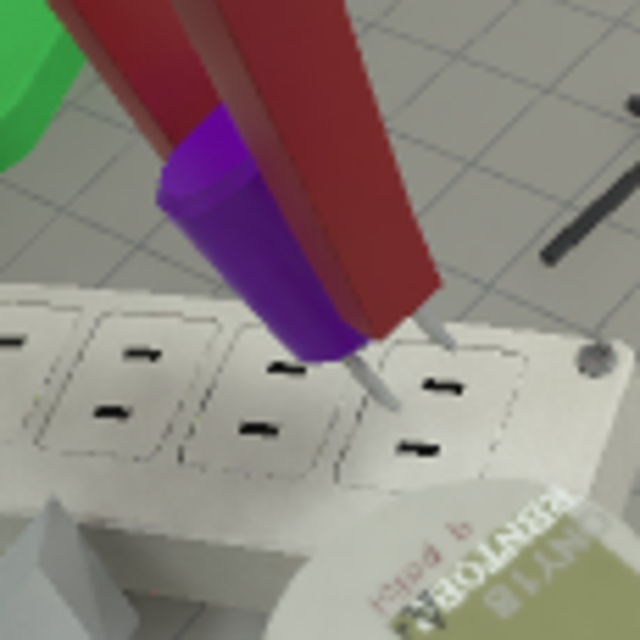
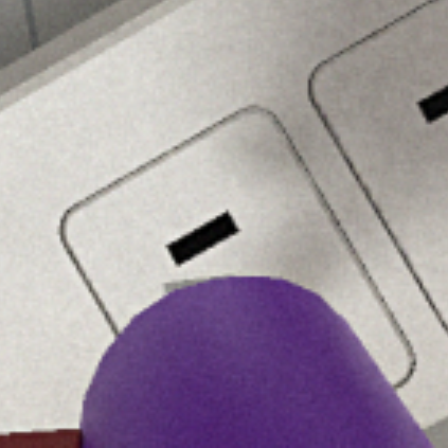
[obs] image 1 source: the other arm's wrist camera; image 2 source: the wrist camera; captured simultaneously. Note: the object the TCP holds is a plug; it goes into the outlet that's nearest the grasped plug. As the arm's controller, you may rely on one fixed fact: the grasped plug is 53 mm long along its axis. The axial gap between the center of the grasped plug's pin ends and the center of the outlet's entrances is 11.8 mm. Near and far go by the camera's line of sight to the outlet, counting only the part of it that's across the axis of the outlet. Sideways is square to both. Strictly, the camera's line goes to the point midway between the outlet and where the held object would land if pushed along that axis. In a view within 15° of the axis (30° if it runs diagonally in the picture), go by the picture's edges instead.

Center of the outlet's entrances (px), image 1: (430, 417)
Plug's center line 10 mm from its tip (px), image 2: (215, 411)

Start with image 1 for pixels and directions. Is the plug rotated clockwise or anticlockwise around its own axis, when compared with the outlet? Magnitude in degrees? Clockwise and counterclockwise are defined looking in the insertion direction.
29° clockwise
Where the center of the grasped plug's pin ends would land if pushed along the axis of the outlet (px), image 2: (223, 293)
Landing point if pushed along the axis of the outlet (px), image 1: (434, 421)

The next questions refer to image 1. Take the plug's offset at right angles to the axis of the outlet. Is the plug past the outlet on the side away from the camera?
No

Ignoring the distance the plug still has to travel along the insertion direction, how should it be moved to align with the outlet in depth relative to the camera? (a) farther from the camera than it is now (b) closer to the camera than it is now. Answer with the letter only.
a
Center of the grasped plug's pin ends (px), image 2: (200, 364)

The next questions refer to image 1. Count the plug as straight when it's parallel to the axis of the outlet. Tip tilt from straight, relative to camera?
11° toward the camera.
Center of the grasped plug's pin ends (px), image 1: (419, 375)
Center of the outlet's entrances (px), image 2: (236, 295)
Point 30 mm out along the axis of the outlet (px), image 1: (388, 294)

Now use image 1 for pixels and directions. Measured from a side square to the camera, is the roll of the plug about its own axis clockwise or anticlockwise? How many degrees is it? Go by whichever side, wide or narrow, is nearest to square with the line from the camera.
13° anticlockwise
